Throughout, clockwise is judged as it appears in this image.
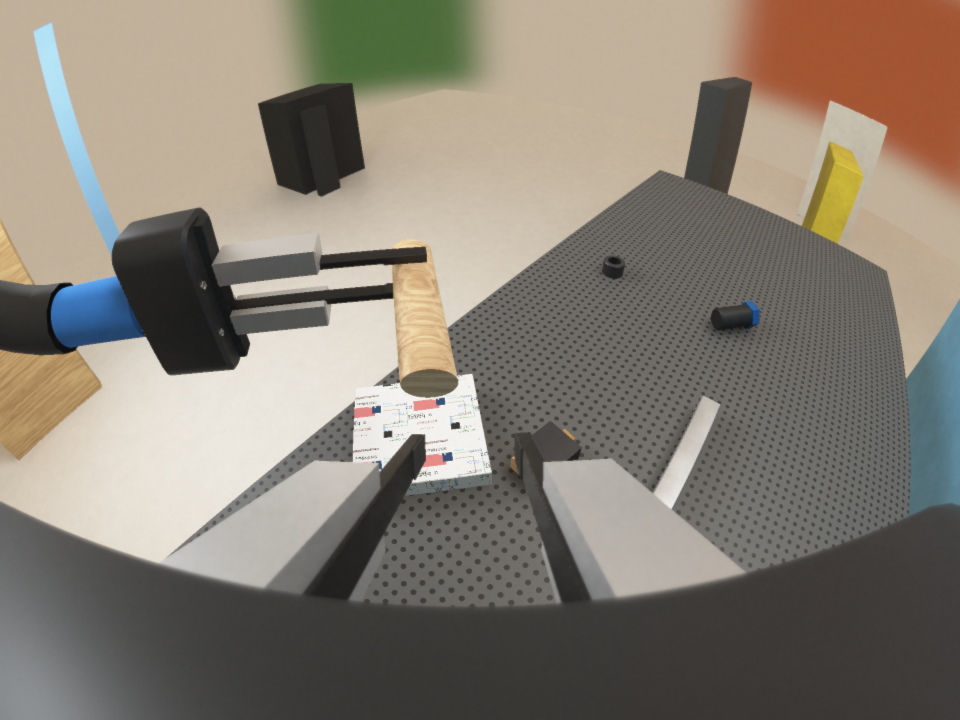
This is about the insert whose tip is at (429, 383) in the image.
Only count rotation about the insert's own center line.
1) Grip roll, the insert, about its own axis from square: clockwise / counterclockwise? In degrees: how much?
Clockwise, 10°
